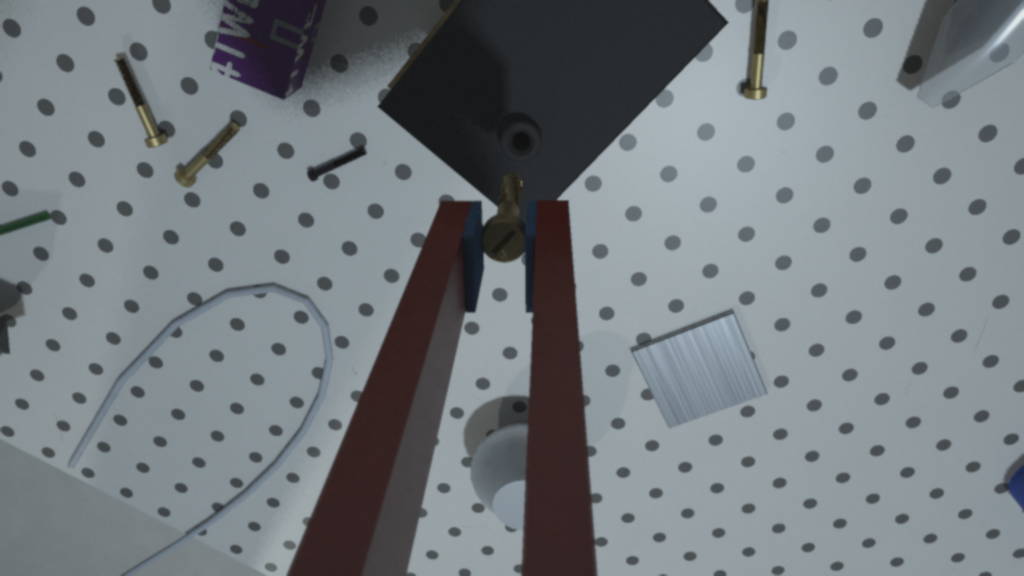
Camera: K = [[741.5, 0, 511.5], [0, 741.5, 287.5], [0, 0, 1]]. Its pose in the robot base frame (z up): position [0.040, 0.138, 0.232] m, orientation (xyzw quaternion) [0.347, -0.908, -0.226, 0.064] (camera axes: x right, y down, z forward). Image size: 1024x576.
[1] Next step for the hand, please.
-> Move the gripped component 0.8 mm to the right and 2.7 mm toward the viewer. Then push it straight in.

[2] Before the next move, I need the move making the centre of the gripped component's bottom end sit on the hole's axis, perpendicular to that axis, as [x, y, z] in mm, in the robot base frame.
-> [0.9, -2.7, 0.0]

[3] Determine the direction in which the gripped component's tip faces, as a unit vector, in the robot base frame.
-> [-0.02, 0.02, -1.00]

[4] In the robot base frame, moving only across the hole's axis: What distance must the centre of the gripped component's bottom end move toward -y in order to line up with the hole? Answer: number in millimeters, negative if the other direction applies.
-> +2.7

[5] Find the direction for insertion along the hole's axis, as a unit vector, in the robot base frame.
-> [0.00, 0.00, -1.00]
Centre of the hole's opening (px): [520, 142]
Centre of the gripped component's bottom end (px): [512, 182]
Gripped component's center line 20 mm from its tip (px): [507, 216]
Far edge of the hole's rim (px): [519, 152]
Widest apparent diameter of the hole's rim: 20 px
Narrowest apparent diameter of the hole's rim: 19 px
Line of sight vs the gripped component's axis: 17.5 deg
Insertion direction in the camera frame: [0.04, -0.46, 0.89]
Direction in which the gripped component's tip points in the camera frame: [0.04, -0.43, 0.90]
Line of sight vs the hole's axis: 16.1 deg
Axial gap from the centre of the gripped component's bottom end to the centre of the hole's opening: 19.0 mm
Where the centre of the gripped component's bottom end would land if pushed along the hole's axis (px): [515, 154]
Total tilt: 1.6 deg
